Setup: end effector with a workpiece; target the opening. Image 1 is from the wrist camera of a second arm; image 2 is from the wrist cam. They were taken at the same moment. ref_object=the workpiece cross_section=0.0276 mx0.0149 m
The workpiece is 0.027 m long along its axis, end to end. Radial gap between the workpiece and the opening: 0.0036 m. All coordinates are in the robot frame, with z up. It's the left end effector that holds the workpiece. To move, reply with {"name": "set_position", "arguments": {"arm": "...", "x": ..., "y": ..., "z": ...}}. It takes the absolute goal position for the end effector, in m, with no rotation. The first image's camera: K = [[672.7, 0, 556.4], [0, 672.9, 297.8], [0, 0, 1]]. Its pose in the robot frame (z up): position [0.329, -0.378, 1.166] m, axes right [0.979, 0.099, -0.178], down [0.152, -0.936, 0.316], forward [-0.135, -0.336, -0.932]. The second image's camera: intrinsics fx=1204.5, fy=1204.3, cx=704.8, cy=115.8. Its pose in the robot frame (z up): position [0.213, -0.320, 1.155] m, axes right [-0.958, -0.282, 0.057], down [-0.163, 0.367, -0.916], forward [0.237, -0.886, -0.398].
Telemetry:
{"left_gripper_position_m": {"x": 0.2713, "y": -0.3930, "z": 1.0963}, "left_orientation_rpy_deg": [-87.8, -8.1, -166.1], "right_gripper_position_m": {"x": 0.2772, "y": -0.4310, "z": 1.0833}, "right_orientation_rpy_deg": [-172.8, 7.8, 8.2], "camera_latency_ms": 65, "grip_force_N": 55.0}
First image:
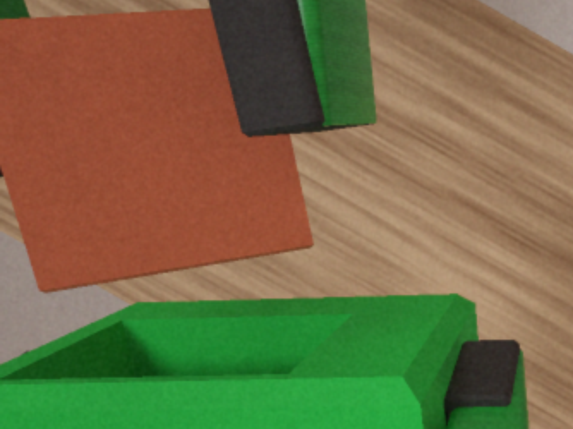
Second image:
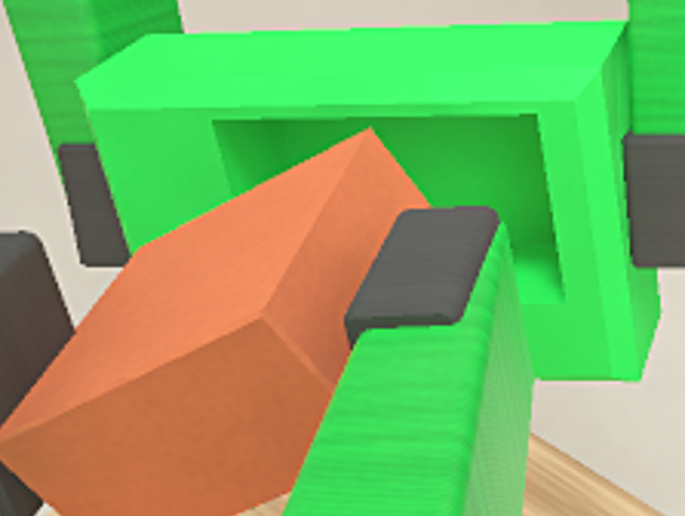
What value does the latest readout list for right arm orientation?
[-172.8, 7.8, 8.2]
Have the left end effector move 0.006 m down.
{"name": "set_position", "arguments": {"arm": "left", "x": 0.2713, "y": -0.3930, "z": 1.0903}}
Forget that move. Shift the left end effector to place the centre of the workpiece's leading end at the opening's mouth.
{"name": "set_position", "arguments": {"arm": "left", "x": 0.2688, "y": -0.4049, "z": 1.0945}}
